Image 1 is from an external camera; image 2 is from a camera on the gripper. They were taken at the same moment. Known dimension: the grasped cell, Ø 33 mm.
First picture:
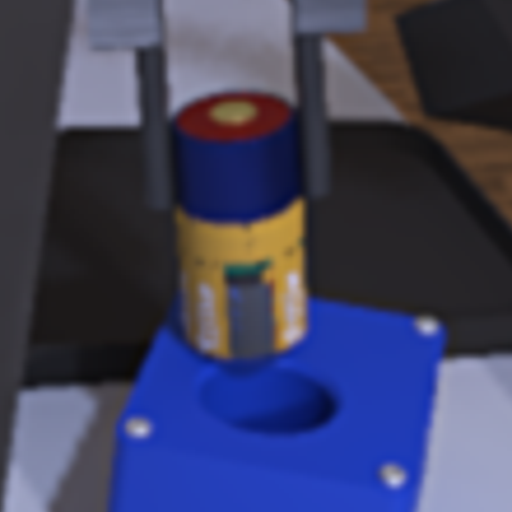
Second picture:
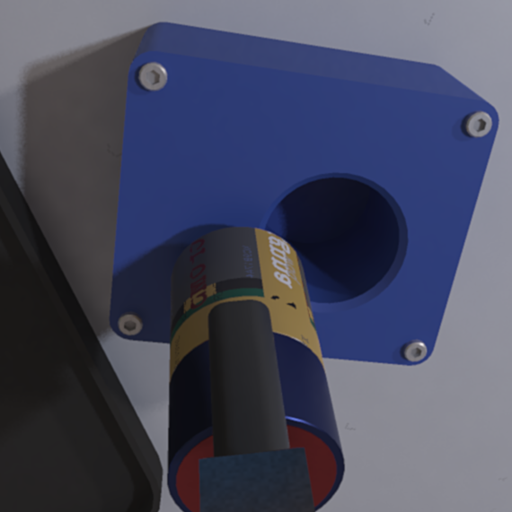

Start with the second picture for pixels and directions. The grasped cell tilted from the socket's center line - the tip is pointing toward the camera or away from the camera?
toward

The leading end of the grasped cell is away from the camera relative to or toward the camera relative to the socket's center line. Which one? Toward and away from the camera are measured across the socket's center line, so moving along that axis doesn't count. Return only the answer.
away

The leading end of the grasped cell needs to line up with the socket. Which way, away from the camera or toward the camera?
toward
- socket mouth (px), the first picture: (268, 393)
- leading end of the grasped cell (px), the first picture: (246, 326)
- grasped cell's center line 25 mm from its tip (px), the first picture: (241, 241)
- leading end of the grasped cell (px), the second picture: (237, 281)
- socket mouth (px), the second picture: (332, 245)
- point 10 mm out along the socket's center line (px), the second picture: (338, 262)
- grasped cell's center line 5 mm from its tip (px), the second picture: (239, 293)
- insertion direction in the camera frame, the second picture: [-0.10, -0.44, 0.89]
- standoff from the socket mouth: 5.0 mm
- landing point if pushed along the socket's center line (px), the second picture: (237, 272)
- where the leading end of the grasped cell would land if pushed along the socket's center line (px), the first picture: (244, 343)

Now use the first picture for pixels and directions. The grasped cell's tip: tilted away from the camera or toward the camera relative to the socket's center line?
away

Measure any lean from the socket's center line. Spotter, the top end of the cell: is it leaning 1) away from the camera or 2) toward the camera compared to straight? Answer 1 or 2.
2

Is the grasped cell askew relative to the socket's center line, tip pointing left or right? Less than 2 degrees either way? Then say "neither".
right

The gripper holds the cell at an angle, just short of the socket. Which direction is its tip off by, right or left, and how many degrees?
Right, 10 degrees
